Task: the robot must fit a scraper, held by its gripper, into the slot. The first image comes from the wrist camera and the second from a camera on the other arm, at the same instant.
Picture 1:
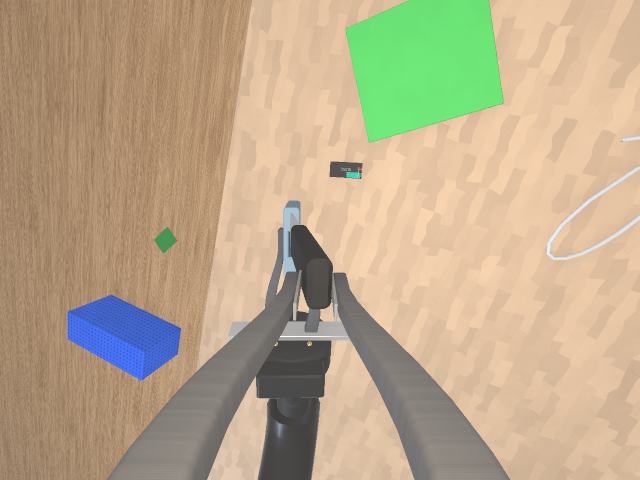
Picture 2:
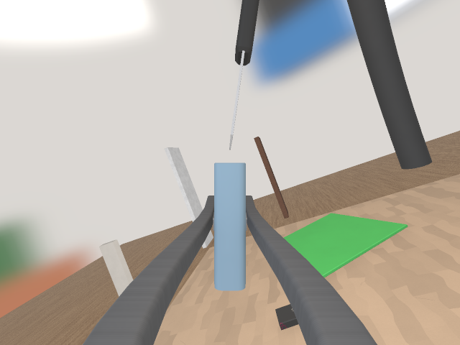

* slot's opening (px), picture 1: [291, 244]
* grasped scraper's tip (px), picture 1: [290, 223]
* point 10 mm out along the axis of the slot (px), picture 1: [290, 247]
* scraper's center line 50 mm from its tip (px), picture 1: [297, 238]
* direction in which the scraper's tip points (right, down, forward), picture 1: [-0.18, -0.24, 0.95]
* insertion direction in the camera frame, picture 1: [-0.04, -0.24, 0.97]
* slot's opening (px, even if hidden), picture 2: [229, 163]
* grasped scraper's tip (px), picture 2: [229, 149]
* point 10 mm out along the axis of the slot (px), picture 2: [229, 144]
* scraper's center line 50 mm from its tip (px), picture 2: [241, 69]
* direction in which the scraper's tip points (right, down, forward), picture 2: [-0.14, 0.99, 0.03]
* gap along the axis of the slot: 0.0089 m
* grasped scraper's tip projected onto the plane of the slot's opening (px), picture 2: [229, 163]
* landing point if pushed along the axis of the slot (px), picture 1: [291, 221]
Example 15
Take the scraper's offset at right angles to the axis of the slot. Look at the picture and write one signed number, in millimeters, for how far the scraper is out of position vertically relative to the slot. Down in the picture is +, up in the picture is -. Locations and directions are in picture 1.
-19.1 mm
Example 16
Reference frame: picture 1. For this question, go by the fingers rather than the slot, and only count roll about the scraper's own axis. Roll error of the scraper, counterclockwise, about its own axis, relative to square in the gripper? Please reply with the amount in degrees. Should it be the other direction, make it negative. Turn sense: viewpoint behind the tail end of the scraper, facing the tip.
0
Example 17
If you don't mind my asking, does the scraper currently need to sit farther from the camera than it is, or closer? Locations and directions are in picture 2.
closer
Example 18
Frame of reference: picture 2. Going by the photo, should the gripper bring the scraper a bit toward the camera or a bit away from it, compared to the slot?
A bit toward the camera, 19.1 mm.
